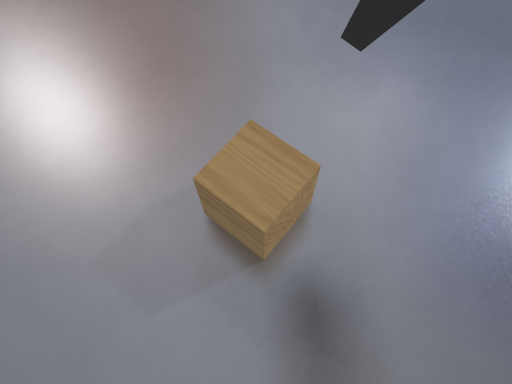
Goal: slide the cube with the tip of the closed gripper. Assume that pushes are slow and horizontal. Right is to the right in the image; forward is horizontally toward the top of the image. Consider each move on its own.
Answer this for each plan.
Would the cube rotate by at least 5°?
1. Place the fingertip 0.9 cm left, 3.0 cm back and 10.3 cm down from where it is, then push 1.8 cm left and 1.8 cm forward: Yes
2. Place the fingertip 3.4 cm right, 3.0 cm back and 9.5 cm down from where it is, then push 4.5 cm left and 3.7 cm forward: Yes
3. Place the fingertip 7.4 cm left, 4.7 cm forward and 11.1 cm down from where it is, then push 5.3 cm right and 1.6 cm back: Yes
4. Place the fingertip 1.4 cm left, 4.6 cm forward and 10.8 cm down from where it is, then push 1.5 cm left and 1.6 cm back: Yes
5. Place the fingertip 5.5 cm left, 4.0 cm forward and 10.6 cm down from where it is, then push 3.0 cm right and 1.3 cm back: Yes
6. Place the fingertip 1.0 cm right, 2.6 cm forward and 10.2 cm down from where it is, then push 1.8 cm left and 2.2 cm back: Yes
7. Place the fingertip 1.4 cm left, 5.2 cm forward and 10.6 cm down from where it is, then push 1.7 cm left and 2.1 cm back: Yes
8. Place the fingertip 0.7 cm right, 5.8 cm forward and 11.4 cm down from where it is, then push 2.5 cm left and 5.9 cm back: Yes
